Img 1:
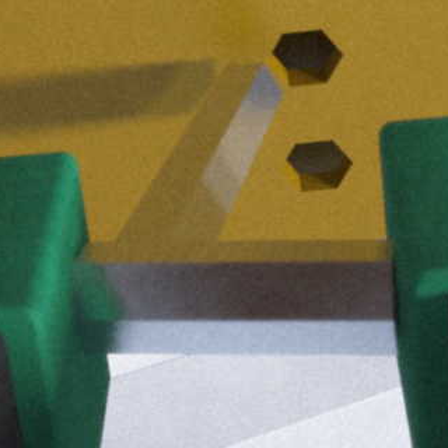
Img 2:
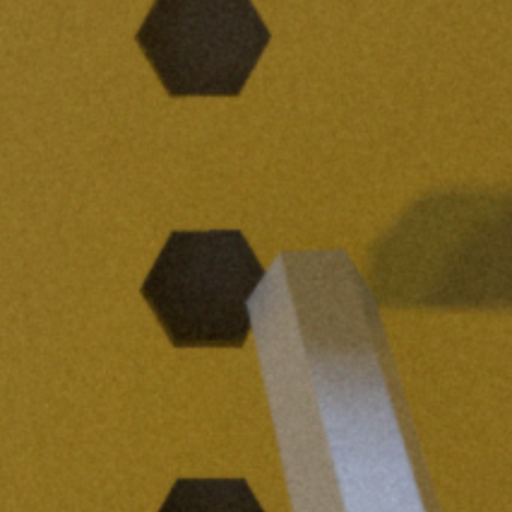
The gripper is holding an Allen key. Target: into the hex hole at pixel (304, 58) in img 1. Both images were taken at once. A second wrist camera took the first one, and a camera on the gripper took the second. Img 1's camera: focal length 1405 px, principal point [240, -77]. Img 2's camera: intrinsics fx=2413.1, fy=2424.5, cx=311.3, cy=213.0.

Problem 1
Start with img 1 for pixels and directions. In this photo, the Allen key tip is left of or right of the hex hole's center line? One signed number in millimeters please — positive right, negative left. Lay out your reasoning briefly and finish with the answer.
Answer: Tip at [248, 93], hex hole at [304, 58]
Gap along the axis ≈ 5.6 mm
Pushed straight in, it lands at [246, 66]
Its miss has a component of 58.3 px left
Scale that way ≈ 7.64 px/mm
Offset = 58.3 / 7.64 = 7.6 mm
Final answer: -7.6
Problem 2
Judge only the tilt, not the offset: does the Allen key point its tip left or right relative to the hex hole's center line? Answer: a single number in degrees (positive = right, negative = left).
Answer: 9
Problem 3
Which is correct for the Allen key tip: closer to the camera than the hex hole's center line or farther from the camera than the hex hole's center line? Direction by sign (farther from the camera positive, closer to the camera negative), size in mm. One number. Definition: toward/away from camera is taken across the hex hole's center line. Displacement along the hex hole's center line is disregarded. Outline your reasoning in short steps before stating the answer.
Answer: Tip at [248, 93], hex hole at [304, 58]
Gap along the axis ≈ 5.6 mm
Pushed straight in, it lands at [246, 66]
Its miss has a component of 3.2 px farther from the camera
Scale that way ≈ 6.11 px/mm
Offset = 3.2 / 6.11 = 0.5 mm
Final answer: 0.5
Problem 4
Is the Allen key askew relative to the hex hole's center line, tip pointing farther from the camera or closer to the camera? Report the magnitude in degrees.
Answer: Farther, 23°
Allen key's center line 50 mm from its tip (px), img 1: [167, 242]
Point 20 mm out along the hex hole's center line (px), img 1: [315, 160]
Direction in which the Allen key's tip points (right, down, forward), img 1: [0.16, -0.16, 0.97]
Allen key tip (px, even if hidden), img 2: [309, 295]
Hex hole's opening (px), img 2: [207, 289]
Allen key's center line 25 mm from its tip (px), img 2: [364, 498]
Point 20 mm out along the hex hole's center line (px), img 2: [193, 330]
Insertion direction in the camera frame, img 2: [0.00, -0.10, 0.99]
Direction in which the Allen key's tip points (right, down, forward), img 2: [-0.14, -0.48, 0.87]
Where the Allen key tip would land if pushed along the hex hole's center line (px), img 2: [309, 284]
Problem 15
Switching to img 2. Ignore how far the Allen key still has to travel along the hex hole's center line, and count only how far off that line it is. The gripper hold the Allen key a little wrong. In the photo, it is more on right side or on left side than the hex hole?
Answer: Right side
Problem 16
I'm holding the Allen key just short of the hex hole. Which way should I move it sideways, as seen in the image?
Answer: Left.
